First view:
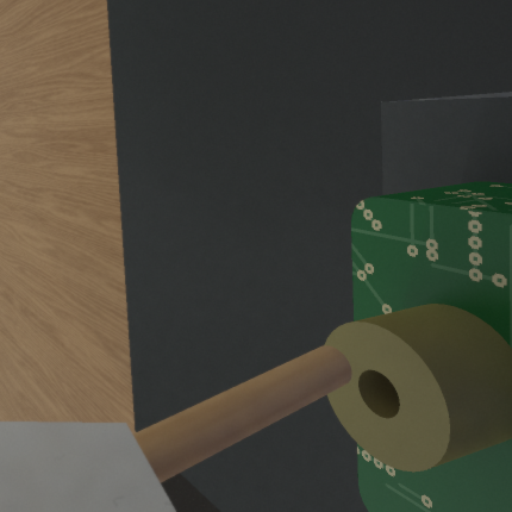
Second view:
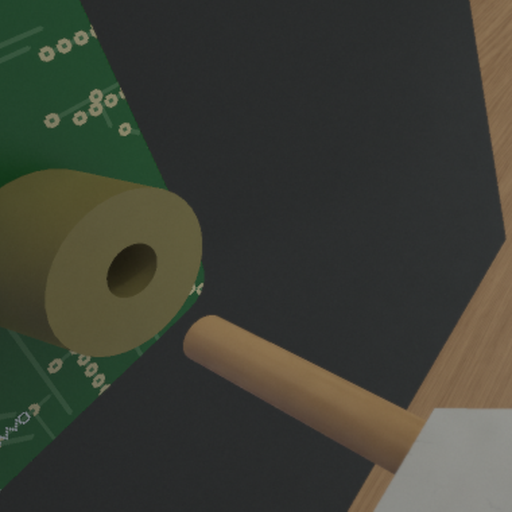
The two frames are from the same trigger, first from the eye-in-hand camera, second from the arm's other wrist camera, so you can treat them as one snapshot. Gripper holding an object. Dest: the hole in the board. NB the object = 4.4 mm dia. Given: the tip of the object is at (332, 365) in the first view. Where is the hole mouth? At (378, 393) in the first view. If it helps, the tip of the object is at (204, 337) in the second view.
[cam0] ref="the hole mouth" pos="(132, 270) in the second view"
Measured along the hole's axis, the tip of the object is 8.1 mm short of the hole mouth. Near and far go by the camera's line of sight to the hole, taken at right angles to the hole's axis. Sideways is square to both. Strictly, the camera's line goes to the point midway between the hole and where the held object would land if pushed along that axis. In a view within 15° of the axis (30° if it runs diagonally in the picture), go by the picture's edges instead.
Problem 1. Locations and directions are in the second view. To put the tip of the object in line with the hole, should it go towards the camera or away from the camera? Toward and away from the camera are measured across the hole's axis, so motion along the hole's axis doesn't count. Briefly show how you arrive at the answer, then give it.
The second view: tip at (204, 337), hole at (132, 270)
The first view: tip at (332, 365), hole at (378, 393)
Let g be the gap along the axis, d the offset away from the second view's camera, and s the offset downward in the second view
s ≈ 4.0 mm
In the second view it looks 8.5 mm out along the axis: 0.67 g + 0.74 d - 0.03 s = 8.5
In the first view it looks -3.9 mm across the axis (down is positive): -1.0 d + 0.07 s = -3.9
Solving: g = 8.2 mm, d = 4.2 mm
Answer: Towards

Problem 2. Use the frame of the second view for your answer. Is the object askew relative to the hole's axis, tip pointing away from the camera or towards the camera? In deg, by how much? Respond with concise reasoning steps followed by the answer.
If it were straight, the object would be seen about 49° from end-on
It's seen about 42° from end-on
Its rear end leans 49 - 42 = 7° towards the camera, so its tip points away from the camera
Answer: 7 degrees away

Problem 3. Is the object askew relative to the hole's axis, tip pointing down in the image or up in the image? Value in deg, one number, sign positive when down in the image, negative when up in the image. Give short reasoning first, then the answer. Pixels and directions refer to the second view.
Tip at (204, 337)
20 mm back along its center line: (349, 414)
If it were straight, that would be at (375, 389)
The difference has a component of 29.9 px down in the image
At about 12.88 px/mm, that's 29.9 / 12.88 = 2.3 mm
Its rear end leans asin(2.3 / 20) = 7° that way, so its tip points up in the image
Answer: -7
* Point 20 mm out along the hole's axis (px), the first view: (239, 434)
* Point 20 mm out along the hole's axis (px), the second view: (294, 314)
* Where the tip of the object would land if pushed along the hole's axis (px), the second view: (144, 319)
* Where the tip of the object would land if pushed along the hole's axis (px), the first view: (386, 351)

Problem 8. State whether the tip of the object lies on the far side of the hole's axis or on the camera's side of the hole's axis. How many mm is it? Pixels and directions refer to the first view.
4.2 mm to the camera's side

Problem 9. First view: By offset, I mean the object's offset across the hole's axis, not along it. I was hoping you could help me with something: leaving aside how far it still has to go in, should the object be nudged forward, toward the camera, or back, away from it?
back

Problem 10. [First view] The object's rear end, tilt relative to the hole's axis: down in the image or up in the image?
Down

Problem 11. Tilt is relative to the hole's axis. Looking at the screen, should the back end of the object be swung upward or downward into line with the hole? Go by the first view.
upward

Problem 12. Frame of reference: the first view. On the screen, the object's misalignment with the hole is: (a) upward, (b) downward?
(a) upward

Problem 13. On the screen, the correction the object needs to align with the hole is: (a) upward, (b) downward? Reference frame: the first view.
(b) downward
